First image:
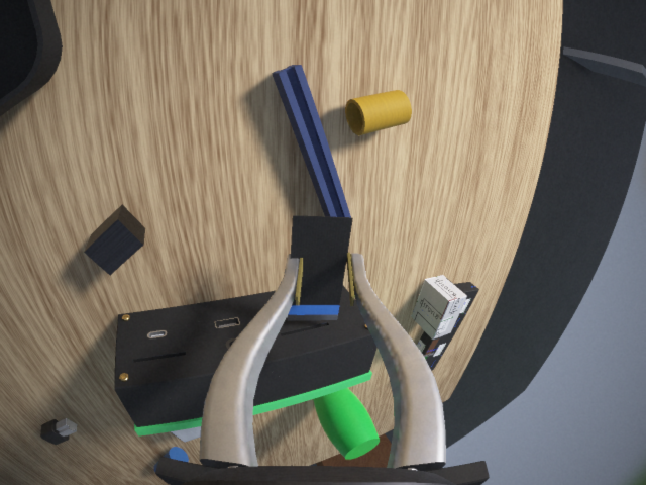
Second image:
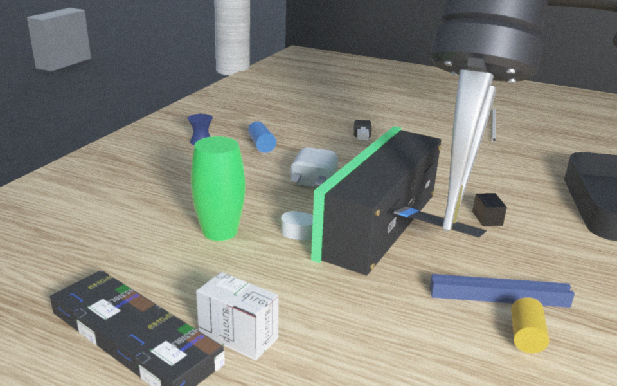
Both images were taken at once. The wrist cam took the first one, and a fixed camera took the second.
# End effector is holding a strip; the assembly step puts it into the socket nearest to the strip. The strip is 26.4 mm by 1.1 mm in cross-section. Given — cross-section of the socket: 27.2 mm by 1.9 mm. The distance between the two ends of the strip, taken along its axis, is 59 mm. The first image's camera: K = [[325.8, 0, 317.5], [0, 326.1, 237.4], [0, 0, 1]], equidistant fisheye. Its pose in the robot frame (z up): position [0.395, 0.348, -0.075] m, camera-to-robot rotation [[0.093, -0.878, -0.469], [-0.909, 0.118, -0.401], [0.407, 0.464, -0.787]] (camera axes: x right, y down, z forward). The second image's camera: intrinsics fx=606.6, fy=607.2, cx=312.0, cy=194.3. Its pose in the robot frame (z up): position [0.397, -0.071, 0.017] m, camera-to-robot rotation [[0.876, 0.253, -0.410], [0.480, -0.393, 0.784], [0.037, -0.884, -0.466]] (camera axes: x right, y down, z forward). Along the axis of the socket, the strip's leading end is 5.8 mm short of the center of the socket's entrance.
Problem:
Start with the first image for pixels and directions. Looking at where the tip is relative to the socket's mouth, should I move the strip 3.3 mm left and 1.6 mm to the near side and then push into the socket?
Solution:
No. Twist the strip 18° counterclockwise, as seen from its rear end. Then make that move, and guide it straight in.

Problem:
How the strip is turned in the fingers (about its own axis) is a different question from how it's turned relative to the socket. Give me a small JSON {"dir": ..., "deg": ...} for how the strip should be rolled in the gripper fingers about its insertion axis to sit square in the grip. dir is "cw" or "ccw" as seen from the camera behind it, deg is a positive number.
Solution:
{"dir": "cw", "deg": 8}
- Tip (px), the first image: [312, 319]
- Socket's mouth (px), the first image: [305, 329]
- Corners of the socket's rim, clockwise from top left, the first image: [280, 333], [327, 322], [328, 324], [281, 335]
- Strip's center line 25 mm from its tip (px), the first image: [316, 281]
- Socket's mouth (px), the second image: [394, 205]
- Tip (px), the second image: [399, 209]
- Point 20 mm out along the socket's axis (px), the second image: [421, 212]
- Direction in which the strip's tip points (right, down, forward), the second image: [-0.88, -0.26, 0.40]
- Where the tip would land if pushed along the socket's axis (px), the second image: [392, 207]
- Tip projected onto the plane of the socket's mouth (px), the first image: [311, 327]
